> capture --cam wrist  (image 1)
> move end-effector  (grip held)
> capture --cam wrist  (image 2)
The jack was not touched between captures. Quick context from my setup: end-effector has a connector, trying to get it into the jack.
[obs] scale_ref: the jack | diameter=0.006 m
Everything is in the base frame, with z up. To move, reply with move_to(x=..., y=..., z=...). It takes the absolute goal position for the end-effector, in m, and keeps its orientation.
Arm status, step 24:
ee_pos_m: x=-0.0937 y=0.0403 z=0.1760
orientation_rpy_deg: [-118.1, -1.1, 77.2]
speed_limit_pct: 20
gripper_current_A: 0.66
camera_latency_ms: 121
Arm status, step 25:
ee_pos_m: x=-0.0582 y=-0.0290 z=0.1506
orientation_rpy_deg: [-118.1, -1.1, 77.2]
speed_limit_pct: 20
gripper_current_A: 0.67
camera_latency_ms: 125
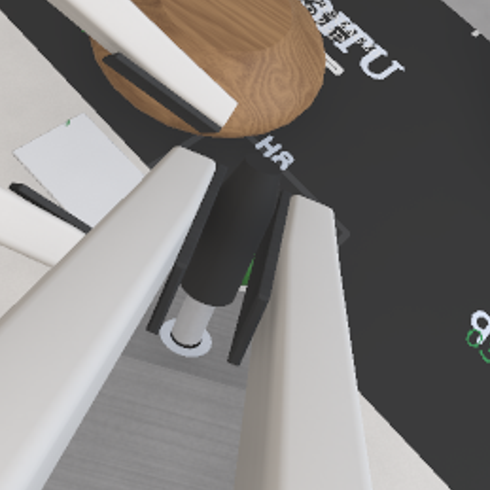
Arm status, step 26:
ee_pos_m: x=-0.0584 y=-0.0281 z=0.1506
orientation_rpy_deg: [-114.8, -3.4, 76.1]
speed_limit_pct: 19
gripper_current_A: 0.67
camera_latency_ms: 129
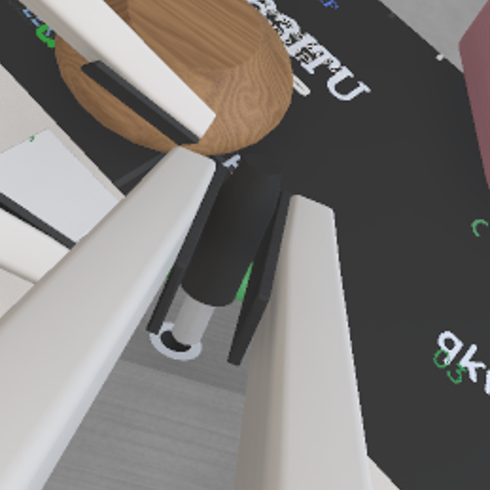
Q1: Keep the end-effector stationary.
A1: move_to(x=-0.0584, y=-0.0281, z=0.1506)
